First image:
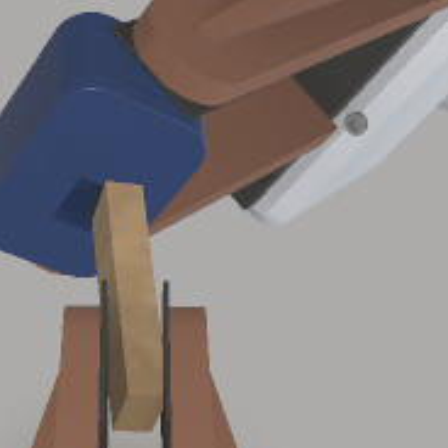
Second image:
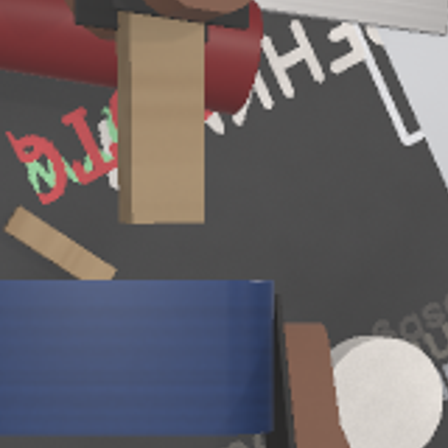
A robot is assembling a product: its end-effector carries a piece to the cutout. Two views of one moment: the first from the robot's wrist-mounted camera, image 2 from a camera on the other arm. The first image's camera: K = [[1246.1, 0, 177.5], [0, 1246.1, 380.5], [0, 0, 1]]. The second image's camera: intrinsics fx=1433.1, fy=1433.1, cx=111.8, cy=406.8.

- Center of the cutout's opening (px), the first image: (85, 205)
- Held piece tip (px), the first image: (116, 203)
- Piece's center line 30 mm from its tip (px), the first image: (137, 385)
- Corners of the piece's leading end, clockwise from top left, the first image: (105, 180), (142, 185), (127, 225), (92, 221)
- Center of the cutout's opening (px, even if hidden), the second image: (88, 280)
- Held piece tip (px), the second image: (161, 222)
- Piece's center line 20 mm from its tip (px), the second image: (159, 34)
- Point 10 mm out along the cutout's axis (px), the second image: (88, 189)
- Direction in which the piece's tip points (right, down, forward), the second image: [0.01, 0.99, 0.15]
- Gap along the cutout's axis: 6 mm
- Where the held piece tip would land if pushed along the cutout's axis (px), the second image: (160, 280)
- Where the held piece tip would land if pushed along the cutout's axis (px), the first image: (115, 171)
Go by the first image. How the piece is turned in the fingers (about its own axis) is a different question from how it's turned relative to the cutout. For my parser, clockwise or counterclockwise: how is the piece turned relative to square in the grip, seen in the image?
clockwise
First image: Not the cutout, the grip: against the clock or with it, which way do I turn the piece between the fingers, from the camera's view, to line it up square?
against
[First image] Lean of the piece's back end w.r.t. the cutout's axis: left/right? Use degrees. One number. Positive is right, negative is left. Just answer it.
3
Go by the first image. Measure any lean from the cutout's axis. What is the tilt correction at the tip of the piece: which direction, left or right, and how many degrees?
Right, 3°
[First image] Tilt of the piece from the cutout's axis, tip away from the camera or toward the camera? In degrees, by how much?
Toward, 3°
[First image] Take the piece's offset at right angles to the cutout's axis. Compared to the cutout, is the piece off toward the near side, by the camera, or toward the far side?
Toward the near side, 7 mm.
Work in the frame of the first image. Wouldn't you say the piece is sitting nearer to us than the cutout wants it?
Yes
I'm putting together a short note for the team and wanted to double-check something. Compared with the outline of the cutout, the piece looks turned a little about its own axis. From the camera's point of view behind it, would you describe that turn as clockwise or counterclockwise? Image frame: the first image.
Counterclockwise
